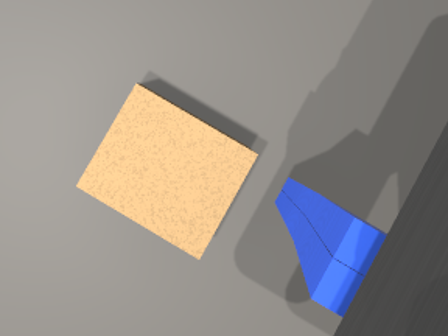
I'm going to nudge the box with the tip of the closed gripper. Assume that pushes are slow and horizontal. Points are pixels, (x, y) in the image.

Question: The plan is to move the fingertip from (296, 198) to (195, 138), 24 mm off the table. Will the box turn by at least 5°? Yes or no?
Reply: Yes

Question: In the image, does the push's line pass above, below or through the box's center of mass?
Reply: Above it

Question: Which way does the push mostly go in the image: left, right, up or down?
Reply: left
